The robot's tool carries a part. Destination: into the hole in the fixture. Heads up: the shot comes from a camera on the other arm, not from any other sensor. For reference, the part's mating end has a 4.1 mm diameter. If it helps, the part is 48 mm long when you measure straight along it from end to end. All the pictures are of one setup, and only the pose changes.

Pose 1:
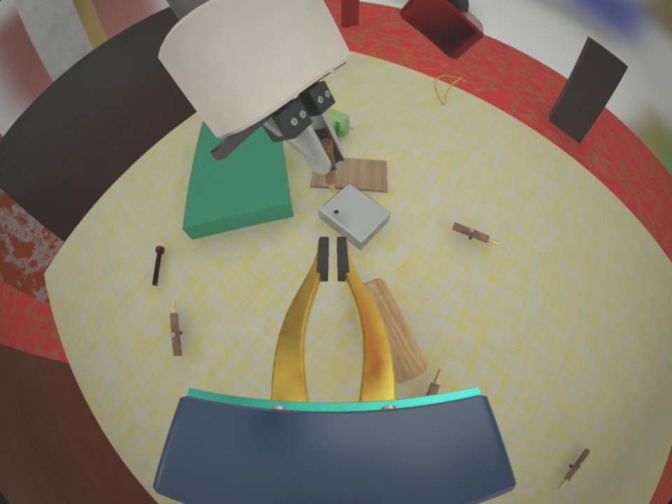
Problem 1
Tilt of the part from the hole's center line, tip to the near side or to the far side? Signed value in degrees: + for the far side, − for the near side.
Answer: -1.5

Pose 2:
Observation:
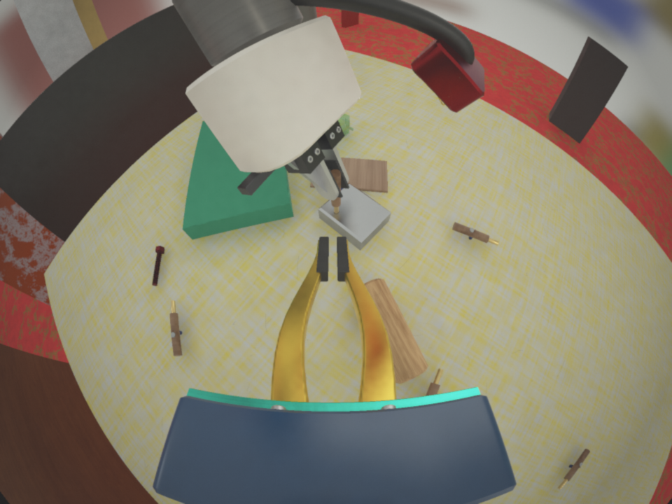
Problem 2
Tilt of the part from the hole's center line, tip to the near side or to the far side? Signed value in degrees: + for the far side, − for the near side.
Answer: 0.0
